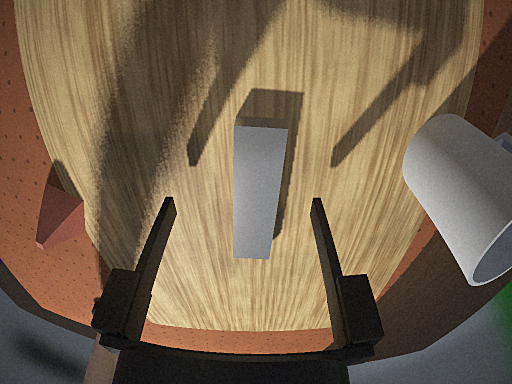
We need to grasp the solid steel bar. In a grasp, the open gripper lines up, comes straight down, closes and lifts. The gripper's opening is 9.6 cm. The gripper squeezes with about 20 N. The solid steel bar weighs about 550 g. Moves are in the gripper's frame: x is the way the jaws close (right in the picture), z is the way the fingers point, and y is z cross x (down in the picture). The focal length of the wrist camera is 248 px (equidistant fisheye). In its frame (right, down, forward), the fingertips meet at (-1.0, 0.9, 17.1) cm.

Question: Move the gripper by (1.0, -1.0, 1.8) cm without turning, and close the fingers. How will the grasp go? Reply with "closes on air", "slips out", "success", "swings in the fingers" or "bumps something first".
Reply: success
